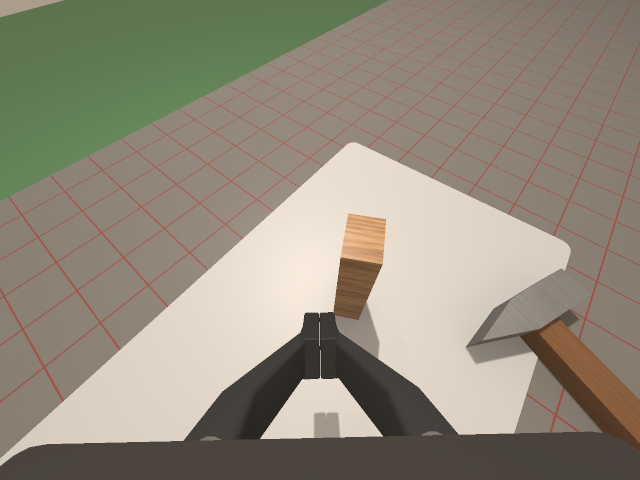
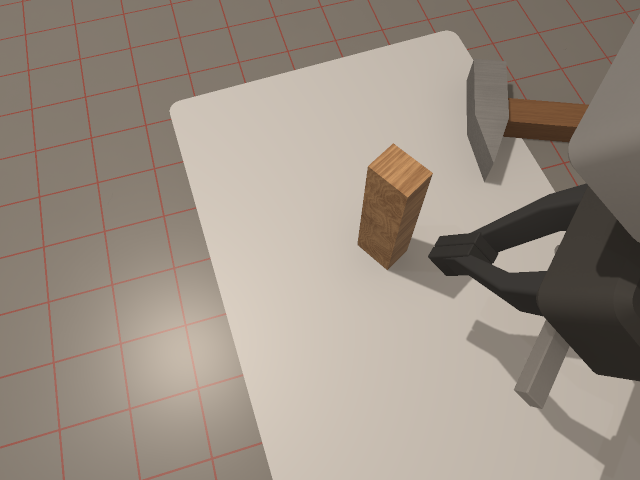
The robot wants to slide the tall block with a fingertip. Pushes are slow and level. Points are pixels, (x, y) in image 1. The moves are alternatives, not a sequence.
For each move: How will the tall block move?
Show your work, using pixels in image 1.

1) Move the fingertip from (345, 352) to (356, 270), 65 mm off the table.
Center of mass: (354, 276)
The push is 65 mm up, and the edge of the base is 14 mm past the center of mass.
Tipping takes table friction over about 0.2, and most tables have more.
Answer: It starts to tip over.

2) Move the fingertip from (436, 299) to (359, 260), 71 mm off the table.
Center of mass: (354, 276)
The push is 71 mm up, and the edge of the base is 12 mm past the center of mass.
Tipping takes table friction over about 0.2, and most tables have more.
Answer: It starts to tip over.
